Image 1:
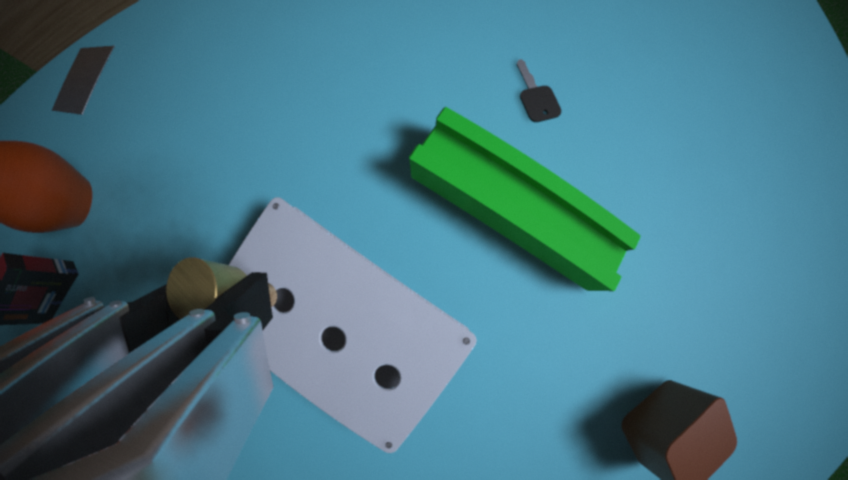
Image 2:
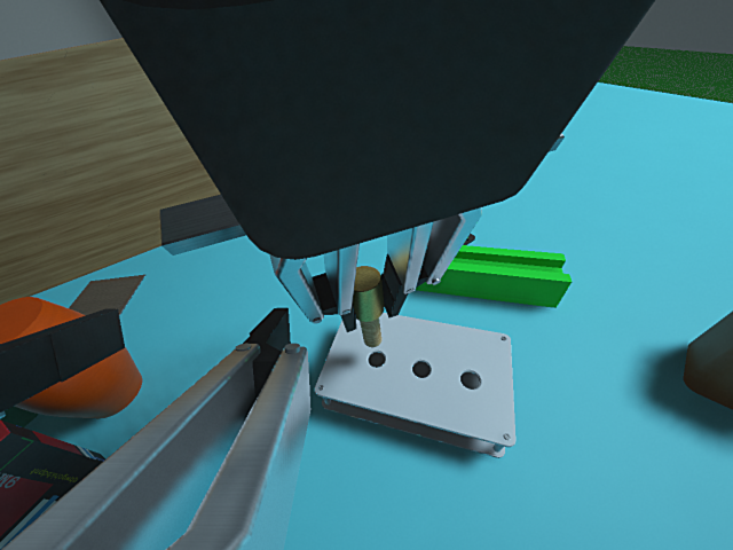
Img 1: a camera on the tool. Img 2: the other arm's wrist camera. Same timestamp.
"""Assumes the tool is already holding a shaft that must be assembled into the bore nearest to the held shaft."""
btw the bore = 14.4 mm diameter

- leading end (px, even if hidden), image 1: (265, 295)
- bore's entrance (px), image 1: (281, 300)
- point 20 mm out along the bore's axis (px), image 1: (268, 301)
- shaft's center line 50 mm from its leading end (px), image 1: (215, 292)
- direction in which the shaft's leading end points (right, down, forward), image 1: [0.01, 0.18, 0.98]
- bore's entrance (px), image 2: (376, 358)
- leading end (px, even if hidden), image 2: (373, 341)
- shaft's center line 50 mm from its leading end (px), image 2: (365, 297)
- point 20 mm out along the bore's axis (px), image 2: (374, 346)
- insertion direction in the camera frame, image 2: [0.11, 0.69, 0.72]
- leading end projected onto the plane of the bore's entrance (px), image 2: (375, 355)
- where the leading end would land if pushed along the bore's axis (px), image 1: (282, 294)
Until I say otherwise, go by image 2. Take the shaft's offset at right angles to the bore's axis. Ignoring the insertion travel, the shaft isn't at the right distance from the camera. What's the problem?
It's too far from the camera.
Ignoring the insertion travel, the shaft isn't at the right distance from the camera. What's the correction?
Bring it closer to the camera.
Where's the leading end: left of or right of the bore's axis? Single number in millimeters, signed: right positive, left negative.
-0.6
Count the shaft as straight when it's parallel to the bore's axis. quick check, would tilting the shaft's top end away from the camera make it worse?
yes
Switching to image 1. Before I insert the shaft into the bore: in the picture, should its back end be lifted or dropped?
Dropped
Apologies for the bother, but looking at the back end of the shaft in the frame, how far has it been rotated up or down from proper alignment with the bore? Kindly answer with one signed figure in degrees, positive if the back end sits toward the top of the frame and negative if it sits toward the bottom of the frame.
+3°
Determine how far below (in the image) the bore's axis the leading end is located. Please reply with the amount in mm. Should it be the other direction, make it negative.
-3.1
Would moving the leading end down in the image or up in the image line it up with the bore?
down
